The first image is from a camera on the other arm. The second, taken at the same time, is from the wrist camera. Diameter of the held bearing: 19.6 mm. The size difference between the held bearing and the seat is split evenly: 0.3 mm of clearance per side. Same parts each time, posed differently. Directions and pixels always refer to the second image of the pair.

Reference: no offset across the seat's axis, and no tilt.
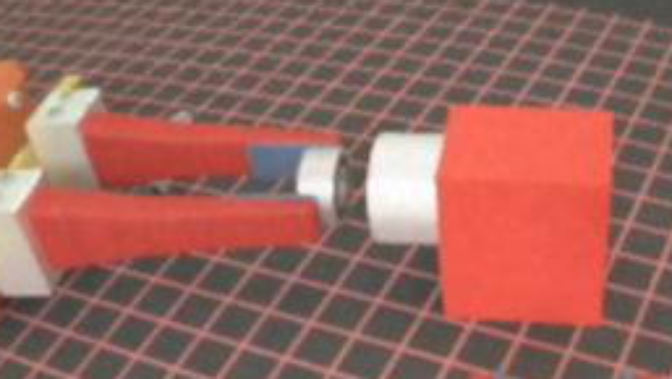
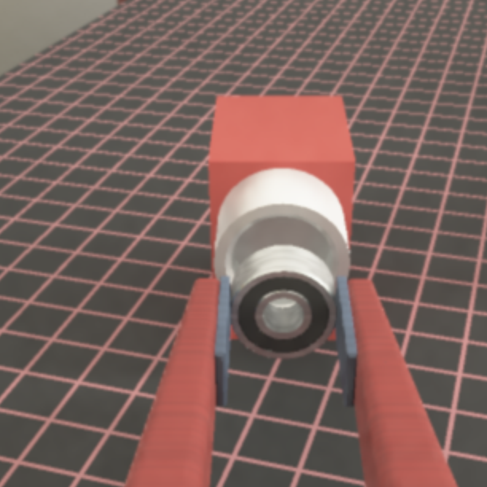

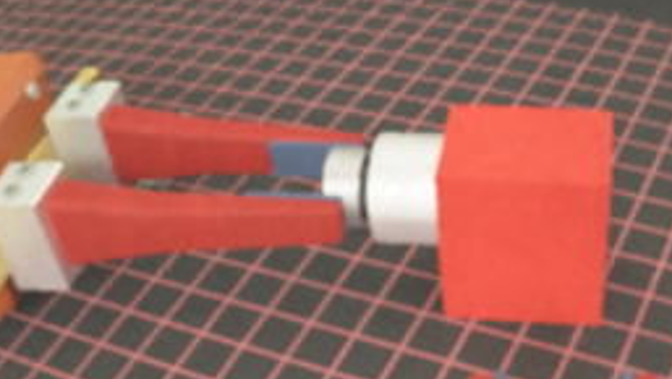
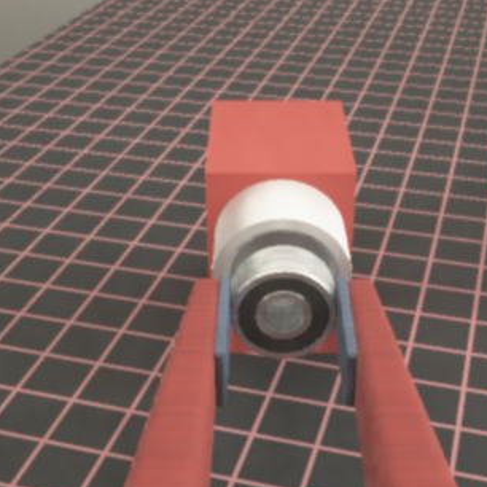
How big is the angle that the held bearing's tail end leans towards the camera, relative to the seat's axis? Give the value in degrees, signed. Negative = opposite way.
0

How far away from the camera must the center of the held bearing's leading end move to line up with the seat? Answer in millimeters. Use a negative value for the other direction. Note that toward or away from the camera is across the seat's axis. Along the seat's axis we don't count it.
0.0

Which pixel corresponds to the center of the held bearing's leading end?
(282, 290)

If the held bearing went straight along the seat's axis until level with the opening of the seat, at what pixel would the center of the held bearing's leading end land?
(281, 280)
